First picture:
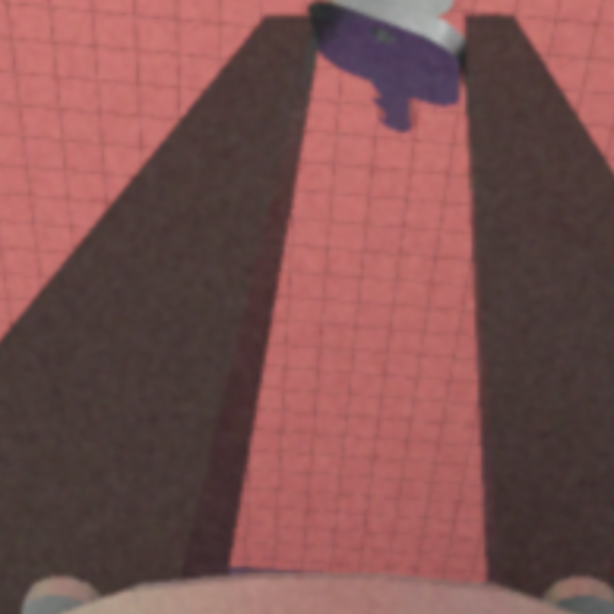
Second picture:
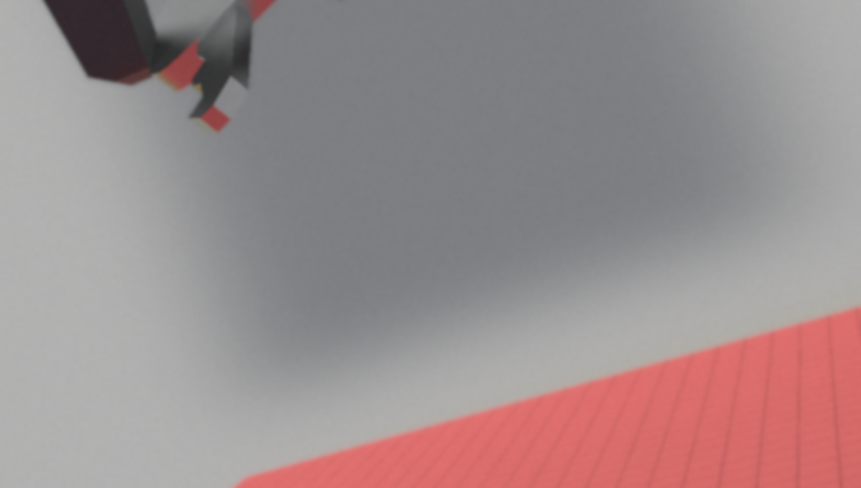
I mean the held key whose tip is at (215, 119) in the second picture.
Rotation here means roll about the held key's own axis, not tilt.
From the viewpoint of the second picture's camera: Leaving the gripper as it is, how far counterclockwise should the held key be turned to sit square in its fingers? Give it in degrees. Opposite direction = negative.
-22
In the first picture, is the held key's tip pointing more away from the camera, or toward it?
away
